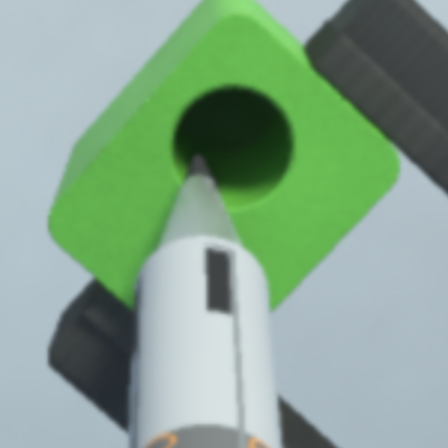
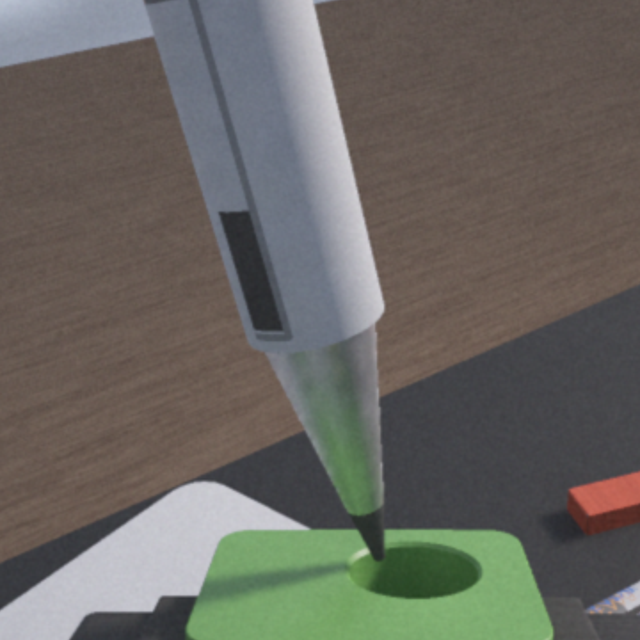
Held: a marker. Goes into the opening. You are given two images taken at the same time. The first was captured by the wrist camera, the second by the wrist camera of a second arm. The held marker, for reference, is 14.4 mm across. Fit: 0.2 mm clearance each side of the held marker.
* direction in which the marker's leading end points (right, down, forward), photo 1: [0.01, -0.58, 0.81]
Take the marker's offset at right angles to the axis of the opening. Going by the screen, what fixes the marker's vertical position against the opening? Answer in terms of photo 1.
Bring it higher
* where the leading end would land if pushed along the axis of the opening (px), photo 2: (379, 560)
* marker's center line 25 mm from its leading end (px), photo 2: (327, 367)
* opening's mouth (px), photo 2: (413, 568)
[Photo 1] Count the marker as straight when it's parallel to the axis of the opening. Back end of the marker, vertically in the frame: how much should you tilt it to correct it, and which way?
17.7°, up
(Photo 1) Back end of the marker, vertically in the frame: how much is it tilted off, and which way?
17.7°, down
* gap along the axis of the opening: 0.0004 m
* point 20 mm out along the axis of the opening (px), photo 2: (416, 398)
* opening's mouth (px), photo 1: (231, 148)
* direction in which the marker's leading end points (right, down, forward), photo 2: [0.22, 0.87, 0.45]
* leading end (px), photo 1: (197, 161)
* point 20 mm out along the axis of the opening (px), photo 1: (237, 179)
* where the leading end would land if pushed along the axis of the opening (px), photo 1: (197, 160)
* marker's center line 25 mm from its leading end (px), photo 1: (200, 268)
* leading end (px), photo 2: (379, 557)
